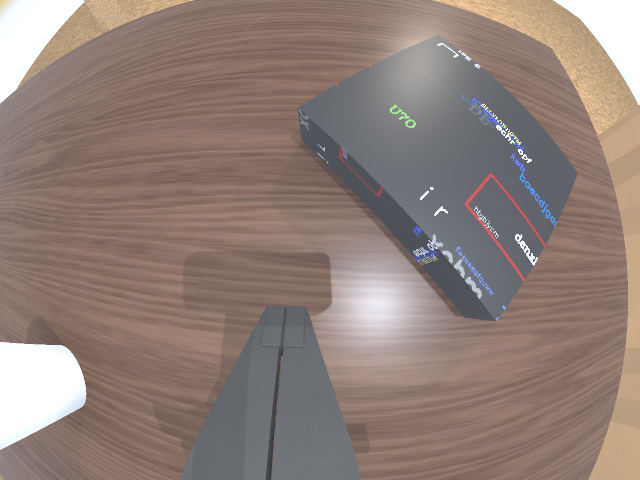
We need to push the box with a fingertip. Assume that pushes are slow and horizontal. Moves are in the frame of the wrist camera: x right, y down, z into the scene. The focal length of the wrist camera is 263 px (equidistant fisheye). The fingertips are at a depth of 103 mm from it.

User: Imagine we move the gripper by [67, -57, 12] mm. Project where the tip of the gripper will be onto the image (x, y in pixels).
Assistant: [434, 180]

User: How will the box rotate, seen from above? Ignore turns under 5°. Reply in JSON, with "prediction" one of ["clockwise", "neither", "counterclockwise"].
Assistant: {"prediction": "neither"}
